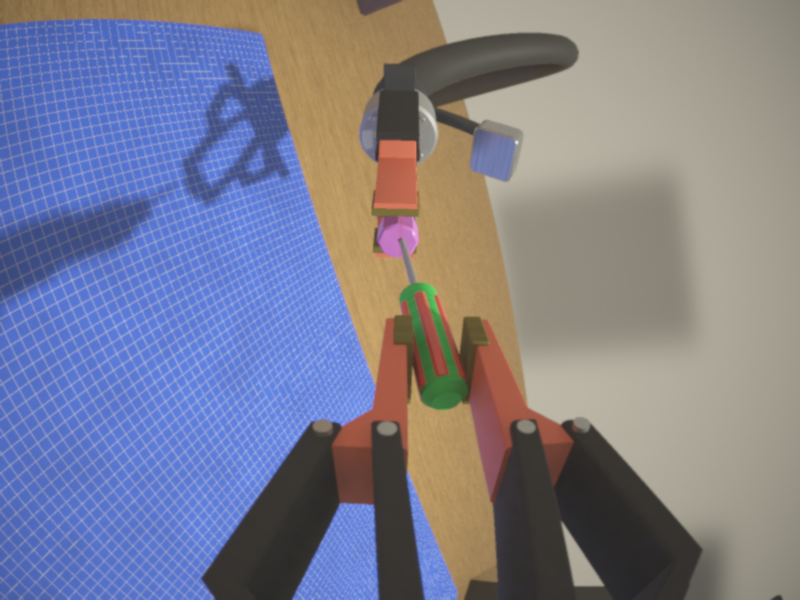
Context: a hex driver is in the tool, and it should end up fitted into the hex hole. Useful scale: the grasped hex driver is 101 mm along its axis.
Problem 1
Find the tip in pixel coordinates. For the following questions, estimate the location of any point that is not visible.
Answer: x=401, y=241
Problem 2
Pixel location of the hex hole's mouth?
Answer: x=400, y=241
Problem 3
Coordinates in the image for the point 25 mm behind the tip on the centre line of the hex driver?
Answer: x=409, y=268
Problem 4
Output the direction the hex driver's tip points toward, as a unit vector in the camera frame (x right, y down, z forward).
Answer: [-0.14, -0.64, 0.75]
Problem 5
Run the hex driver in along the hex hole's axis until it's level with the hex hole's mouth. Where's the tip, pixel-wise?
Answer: x=402, y=228
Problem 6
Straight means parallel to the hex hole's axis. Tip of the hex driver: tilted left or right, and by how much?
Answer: Left by 9°
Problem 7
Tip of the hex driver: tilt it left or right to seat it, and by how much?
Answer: Right by 9°
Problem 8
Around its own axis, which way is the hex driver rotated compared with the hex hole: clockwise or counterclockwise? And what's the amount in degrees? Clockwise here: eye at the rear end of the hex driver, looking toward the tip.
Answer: Unclear from this view: probably between 14 degrees clockwise and 28 degrees counterclockwise. I'd look again from closer, or from another side.
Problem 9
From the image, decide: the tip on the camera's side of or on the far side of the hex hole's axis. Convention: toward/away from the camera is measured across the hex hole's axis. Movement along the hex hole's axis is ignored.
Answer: Camera's side
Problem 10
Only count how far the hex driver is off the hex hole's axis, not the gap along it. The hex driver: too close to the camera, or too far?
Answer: Too close
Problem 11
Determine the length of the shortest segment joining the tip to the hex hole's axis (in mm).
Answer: 8.2
